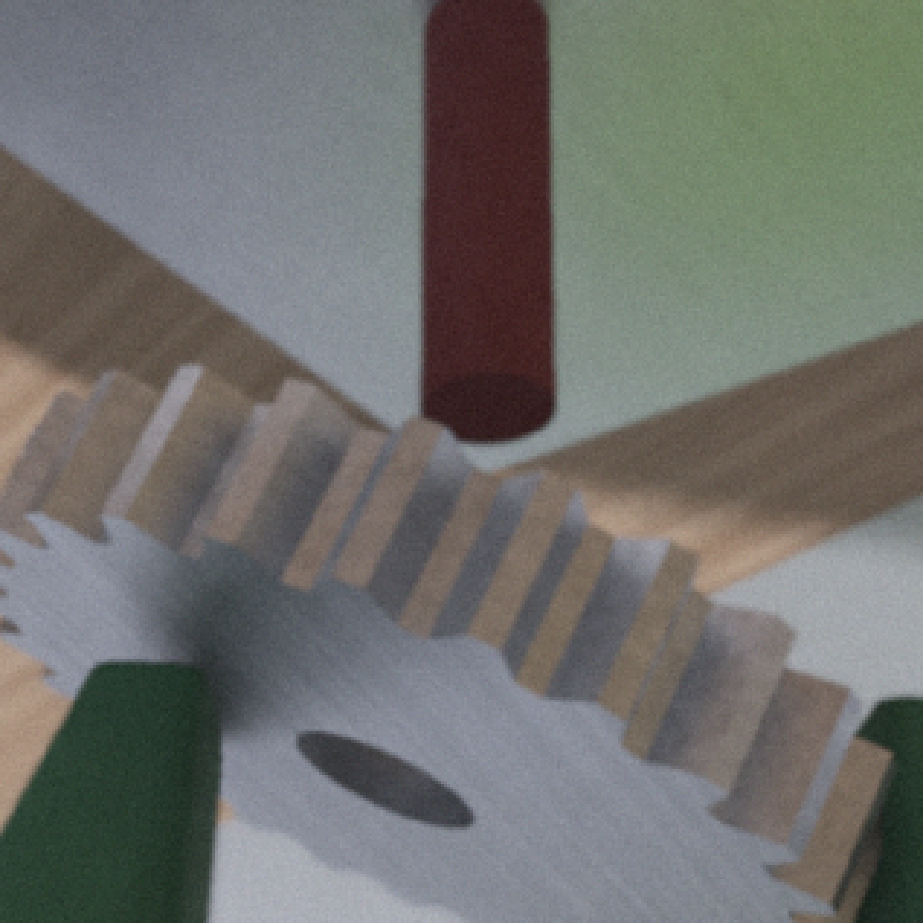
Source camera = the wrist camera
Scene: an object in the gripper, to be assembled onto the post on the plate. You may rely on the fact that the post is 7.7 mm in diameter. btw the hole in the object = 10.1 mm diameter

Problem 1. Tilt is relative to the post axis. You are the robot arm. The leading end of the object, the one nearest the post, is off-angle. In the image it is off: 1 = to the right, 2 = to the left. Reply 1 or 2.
1
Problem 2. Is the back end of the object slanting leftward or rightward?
It slants leftward.
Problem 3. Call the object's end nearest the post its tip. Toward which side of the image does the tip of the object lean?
Right
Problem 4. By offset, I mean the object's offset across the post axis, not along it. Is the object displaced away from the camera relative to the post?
No
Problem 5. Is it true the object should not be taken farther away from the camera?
No
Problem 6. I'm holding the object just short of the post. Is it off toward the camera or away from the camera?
It's off toward the camera.
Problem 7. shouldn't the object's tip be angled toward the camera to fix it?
no
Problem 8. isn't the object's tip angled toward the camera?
yes
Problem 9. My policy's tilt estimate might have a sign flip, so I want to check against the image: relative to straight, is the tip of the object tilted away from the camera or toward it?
The tip is tilted toward the camera.
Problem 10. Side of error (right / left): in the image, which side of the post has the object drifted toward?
Left
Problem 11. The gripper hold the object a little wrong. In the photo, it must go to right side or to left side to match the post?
Right side
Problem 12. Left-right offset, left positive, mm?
2 mm
